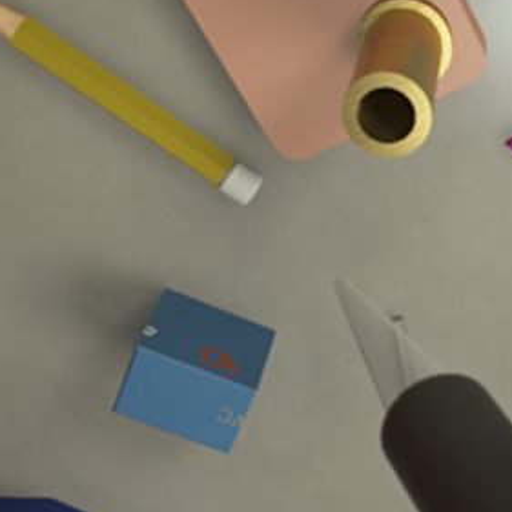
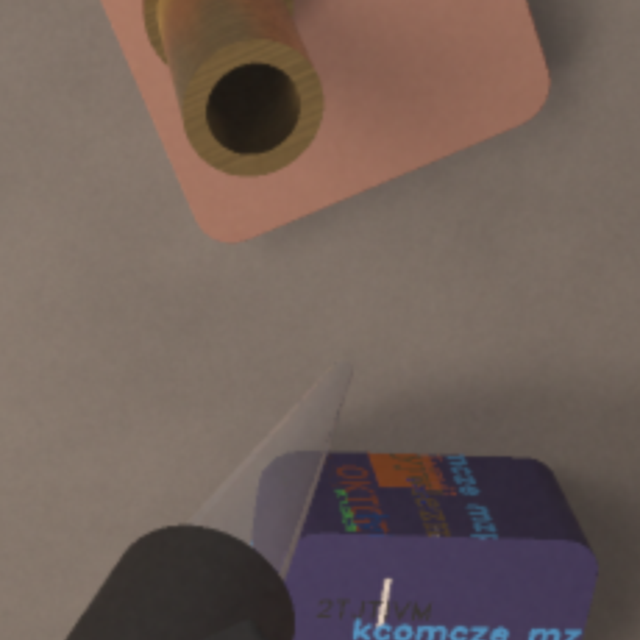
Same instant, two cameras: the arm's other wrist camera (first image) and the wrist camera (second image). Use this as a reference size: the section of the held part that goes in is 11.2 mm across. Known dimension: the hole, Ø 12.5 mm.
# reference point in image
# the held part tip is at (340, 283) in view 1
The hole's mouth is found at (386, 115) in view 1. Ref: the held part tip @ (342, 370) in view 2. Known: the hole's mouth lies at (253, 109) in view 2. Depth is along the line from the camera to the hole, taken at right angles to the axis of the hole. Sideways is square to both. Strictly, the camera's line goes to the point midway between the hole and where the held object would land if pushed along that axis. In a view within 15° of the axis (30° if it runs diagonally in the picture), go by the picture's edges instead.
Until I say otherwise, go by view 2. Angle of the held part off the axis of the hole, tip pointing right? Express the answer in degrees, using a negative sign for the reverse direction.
+22
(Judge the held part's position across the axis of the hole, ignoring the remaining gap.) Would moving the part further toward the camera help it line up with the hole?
Yes
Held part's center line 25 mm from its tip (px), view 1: (390, 356)
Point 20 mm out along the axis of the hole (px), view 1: (377, 153)
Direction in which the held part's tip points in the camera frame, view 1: [-0.40, -0.48, 0.78]
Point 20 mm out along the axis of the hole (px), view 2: (272, 164)
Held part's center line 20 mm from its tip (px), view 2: (286, 465)
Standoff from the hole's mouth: 7.5 cm
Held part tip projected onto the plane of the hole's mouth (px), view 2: (255, 116)
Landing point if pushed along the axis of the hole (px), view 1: (384, 111)
